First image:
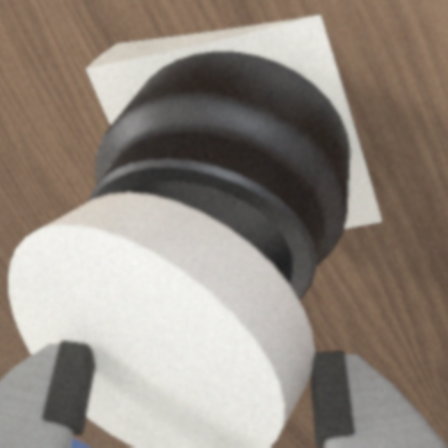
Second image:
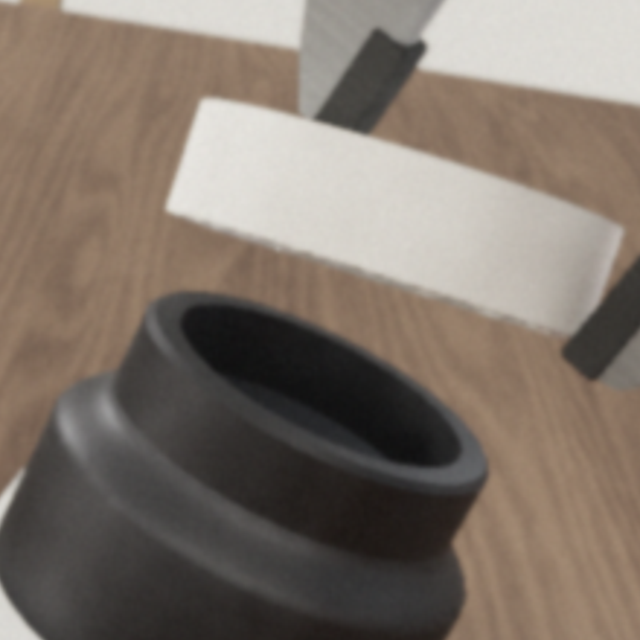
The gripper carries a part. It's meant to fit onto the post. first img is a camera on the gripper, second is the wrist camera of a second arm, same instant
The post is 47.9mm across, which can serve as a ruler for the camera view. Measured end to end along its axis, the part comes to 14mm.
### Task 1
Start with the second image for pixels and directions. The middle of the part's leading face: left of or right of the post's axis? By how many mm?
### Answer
Left, 0.5 mm
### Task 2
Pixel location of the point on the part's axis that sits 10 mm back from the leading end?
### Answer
(398, 198)
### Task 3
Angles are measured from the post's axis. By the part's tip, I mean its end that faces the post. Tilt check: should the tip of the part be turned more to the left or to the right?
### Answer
left
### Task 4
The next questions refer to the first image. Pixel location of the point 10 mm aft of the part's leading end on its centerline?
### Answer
(141, 349)
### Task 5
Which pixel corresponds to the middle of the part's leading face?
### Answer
(171, 319)
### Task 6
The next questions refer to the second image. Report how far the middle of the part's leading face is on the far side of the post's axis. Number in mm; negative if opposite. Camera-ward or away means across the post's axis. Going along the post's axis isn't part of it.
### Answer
-1.9
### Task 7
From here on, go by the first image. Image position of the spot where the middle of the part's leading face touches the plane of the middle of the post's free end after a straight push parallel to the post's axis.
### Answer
(194, 262)
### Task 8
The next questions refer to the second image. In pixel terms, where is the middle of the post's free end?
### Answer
(321, 382)
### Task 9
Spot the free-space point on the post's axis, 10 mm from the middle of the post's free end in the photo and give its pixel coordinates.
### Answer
(356, 314)
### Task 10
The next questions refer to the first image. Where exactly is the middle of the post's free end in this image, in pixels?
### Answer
(194, 256)
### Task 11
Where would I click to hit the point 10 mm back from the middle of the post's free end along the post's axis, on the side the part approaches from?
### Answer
(179, 291)
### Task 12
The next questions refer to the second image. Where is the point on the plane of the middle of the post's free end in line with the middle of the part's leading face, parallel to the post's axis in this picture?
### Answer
(315, 384)
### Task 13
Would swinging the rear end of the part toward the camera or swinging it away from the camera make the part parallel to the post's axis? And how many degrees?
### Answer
Toward, 15 degrees
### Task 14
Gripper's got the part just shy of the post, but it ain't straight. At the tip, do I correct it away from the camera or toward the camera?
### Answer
Away
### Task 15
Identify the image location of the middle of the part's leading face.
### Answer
(371, 276)
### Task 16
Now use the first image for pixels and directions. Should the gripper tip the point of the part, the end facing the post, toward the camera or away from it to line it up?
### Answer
Toward the camera
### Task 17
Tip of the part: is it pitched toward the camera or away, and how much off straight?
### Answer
Away, 8°
